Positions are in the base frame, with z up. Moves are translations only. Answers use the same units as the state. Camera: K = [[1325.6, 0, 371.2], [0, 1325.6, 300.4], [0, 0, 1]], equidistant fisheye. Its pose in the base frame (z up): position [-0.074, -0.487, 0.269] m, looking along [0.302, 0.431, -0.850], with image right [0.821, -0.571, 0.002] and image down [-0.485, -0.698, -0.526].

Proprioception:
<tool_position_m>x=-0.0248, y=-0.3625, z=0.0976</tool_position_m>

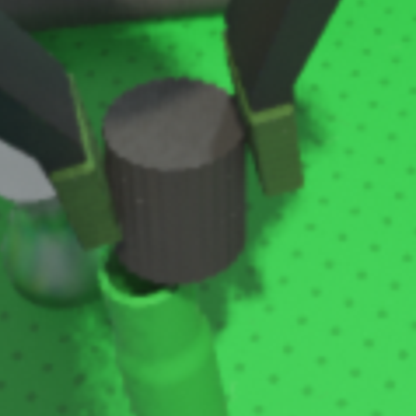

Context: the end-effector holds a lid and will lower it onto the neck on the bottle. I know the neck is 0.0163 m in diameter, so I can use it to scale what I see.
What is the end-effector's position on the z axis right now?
0.0976 m

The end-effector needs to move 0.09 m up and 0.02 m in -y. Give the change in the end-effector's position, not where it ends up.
x=0.0000, y=-0.0200, z=0.0900

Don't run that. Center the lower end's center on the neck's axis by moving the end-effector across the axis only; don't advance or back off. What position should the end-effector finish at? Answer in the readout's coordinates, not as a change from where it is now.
x=-0.0318, y=-0.3601, z=0.0976
